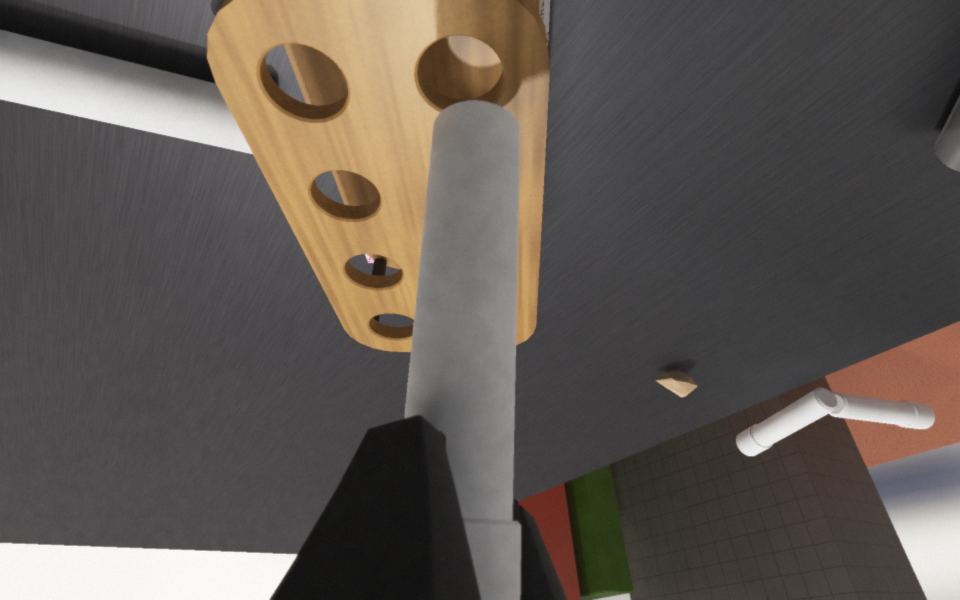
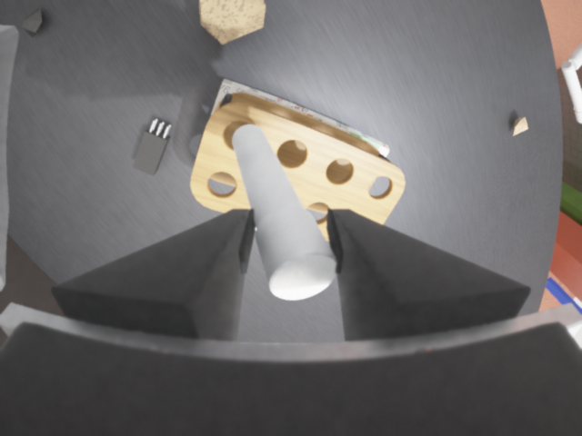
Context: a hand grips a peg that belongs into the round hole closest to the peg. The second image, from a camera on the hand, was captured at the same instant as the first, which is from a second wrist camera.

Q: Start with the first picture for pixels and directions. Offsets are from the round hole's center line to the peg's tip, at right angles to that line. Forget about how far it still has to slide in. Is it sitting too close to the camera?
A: No

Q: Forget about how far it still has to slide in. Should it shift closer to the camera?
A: Yes

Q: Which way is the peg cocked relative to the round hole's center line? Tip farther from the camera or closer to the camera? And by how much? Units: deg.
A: 11° closer

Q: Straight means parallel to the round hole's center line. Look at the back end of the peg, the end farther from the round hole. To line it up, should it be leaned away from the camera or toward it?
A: Toward it

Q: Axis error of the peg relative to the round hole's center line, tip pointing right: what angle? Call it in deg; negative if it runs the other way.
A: 1

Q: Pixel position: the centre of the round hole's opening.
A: (460, 78)

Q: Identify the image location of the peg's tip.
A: (477, 125)

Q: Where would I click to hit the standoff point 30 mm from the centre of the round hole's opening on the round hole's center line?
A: (453, 193)

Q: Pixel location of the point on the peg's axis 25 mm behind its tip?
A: (469, 244)

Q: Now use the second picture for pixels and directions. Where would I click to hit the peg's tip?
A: (248, 138)

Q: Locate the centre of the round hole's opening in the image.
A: (238, 136)

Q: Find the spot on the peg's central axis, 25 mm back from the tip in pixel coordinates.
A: (257, 162)

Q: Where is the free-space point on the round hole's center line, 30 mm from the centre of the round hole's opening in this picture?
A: (236, 157)

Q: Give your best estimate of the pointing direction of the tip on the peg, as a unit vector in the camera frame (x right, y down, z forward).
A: [-0.28, -0.62, 0.73]

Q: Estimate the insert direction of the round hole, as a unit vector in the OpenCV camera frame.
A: [-0.13, -0.55, 0.82]

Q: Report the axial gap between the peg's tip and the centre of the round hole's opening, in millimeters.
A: 9

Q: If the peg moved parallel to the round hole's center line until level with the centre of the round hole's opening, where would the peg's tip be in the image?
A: (248, 133)

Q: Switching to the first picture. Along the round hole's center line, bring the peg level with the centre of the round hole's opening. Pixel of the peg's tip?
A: (477, 96)
